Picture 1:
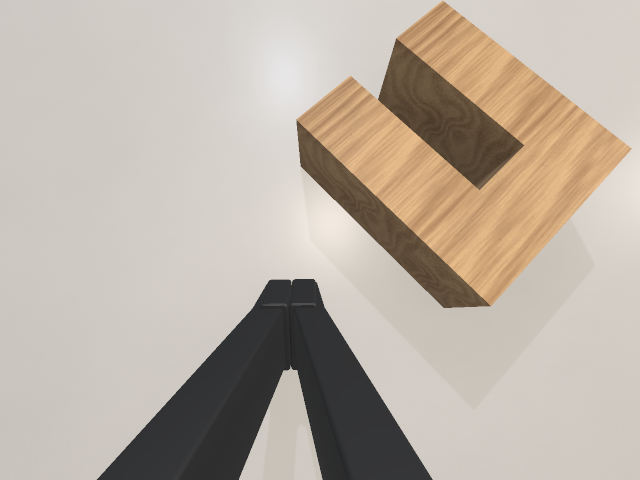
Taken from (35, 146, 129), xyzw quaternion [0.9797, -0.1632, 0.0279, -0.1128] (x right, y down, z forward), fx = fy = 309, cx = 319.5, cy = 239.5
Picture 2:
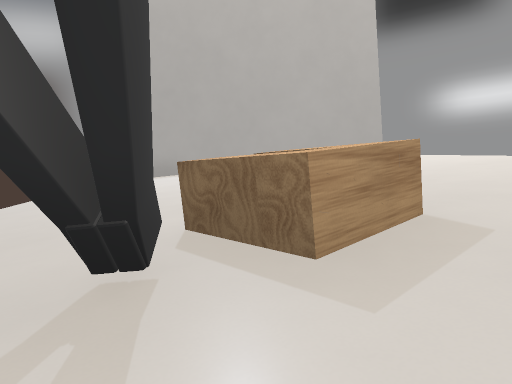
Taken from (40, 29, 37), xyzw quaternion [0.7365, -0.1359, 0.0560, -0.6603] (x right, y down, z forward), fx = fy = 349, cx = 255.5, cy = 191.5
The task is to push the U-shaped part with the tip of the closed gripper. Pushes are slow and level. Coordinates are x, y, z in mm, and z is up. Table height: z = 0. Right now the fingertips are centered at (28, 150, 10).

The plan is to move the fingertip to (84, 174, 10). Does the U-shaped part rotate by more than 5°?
No

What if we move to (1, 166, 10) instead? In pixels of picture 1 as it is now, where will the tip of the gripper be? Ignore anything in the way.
(210, 291)

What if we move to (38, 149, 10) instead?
(318, 301)
